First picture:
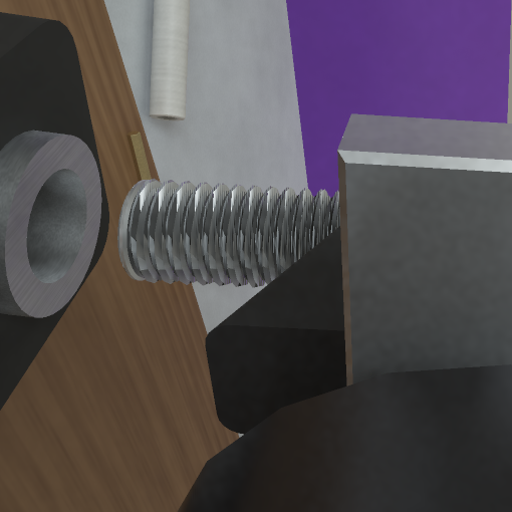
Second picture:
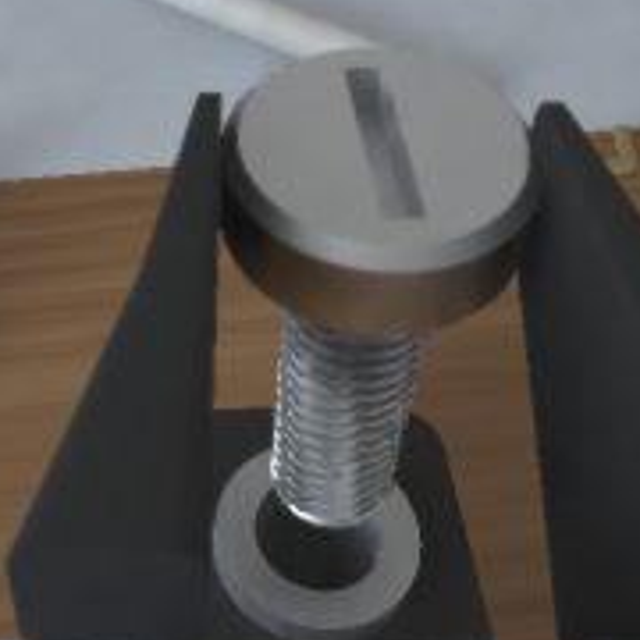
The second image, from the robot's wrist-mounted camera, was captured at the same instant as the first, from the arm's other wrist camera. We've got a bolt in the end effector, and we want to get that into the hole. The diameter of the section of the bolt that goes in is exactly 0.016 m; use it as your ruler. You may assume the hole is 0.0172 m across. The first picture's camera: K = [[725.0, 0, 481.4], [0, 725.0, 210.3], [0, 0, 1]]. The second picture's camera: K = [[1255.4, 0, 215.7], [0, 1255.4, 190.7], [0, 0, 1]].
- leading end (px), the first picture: (140, 229)
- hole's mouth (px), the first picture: (59, 225)
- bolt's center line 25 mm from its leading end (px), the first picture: (305, 238)
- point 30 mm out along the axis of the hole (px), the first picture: (262, 251)
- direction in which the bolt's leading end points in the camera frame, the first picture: [-1.00, -0.06, -0.03]
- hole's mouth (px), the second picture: (318, 530)
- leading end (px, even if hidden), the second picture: (332, 475)
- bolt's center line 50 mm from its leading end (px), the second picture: (373, 202)
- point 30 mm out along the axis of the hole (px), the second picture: (360, 399)
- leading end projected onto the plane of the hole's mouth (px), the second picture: (318, 519)
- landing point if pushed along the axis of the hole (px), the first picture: (64, 220)
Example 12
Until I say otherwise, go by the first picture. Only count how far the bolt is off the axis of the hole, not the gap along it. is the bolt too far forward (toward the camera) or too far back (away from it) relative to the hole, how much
too far back, 1 mm
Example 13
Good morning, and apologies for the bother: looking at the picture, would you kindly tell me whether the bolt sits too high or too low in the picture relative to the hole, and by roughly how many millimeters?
Too high, by 1 mm
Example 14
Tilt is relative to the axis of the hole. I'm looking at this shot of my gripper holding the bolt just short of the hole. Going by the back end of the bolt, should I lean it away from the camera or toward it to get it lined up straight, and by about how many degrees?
Away from the camera, 3°
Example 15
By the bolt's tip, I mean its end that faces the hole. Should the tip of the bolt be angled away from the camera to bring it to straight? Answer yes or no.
no
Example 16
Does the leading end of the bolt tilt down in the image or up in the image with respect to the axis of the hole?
down
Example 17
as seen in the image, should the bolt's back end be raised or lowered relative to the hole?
it should be lowered.
